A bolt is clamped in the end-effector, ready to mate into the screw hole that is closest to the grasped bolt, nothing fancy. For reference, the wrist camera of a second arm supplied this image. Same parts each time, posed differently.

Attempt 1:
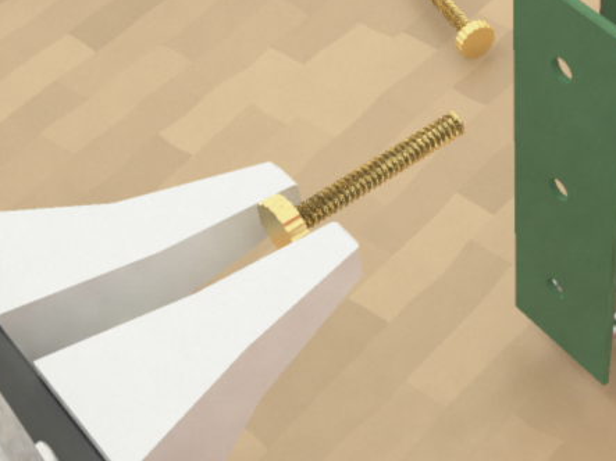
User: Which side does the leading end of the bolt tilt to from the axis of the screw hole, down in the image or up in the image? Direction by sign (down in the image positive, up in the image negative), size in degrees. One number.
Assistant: 1

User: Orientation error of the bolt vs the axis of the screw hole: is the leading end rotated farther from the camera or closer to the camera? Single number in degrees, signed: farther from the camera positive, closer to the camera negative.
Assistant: -1
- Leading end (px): (456, 122)
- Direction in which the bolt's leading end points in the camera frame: [0.76, -0.50, 0.41]
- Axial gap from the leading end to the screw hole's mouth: 20.2 mm

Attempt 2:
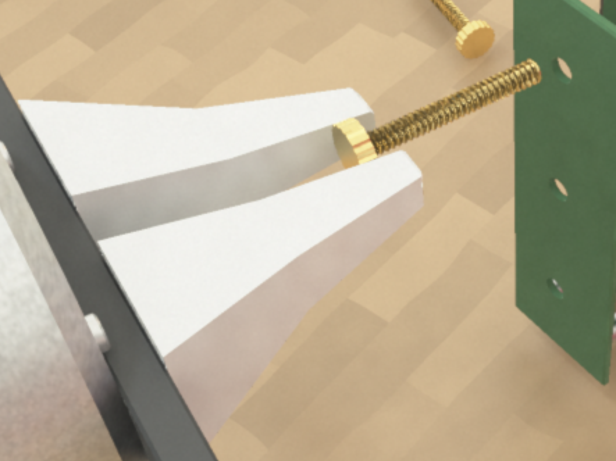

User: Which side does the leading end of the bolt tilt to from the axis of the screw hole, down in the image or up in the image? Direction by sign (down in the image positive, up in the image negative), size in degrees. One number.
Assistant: 7

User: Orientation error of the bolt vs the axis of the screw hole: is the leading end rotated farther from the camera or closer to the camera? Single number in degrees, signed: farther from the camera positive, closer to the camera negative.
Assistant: -6
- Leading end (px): (535, 70)
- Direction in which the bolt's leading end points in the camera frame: [0.85, -0.42, 0.33]
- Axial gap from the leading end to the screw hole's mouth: 5.4 mm

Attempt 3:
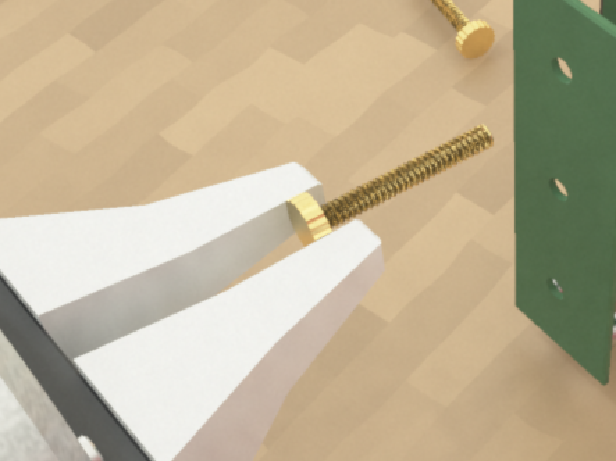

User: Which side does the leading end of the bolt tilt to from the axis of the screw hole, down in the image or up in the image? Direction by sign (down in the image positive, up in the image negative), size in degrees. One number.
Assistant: 5

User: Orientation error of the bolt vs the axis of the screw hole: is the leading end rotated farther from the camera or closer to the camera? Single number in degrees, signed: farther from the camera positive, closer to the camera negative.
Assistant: -4
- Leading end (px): (487, 135)
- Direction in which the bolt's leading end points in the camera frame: [0.83, -0.44, 0.35]
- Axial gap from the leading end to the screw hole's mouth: 15.3 mm

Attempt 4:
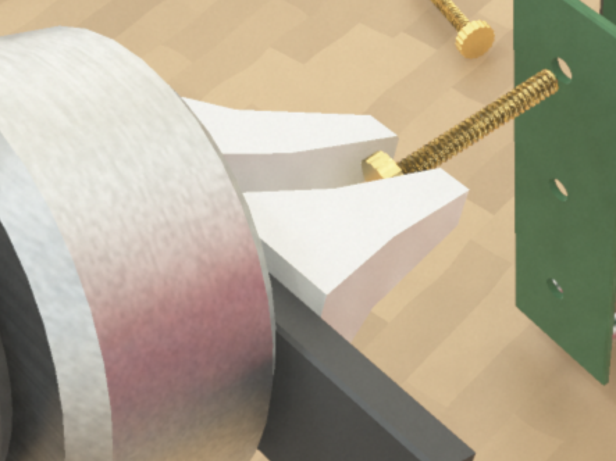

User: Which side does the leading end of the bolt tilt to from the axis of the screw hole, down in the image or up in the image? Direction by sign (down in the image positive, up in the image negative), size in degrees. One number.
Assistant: 0

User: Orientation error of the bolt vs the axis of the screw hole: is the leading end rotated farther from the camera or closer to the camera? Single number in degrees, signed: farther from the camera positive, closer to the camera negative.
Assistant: -5
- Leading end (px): (551, 79)
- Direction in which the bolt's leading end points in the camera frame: [0.78, -0.52, 0.34]
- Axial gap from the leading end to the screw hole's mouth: 3.7 mm
